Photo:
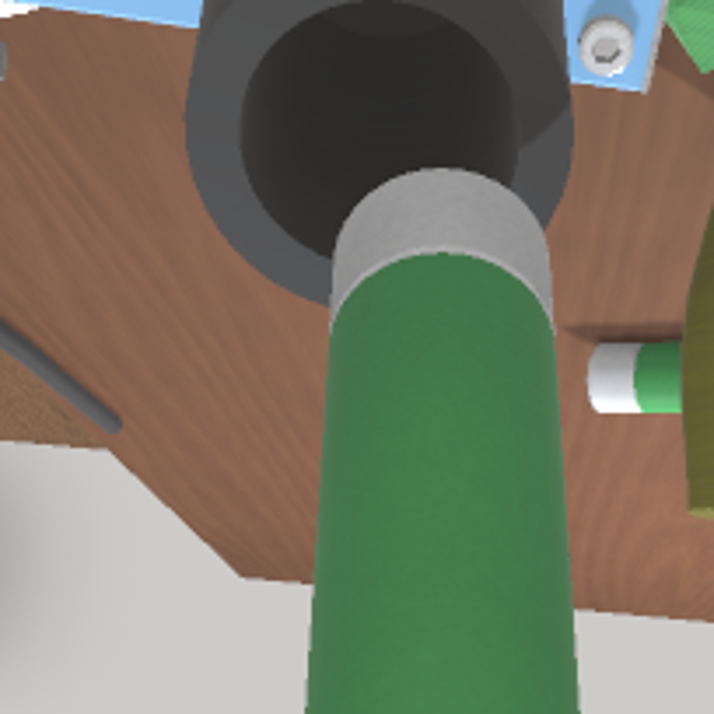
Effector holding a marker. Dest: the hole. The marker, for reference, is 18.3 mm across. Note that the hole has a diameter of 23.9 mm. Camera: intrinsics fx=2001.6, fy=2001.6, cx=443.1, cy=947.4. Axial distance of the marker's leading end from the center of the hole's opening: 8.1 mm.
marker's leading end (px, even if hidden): (441, 264)
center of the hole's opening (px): (379, 141)
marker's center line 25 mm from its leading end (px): (441, 439)
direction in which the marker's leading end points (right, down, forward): [0.00, -0.76, 0.65]
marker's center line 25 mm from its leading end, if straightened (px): (441, 439)
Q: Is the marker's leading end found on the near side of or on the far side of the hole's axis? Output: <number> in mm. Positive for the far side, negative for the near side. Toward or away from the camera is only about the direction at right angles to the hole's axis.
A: +7
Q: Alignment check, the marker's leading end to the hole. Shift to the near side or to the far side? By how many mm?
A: 7 mm to the near side
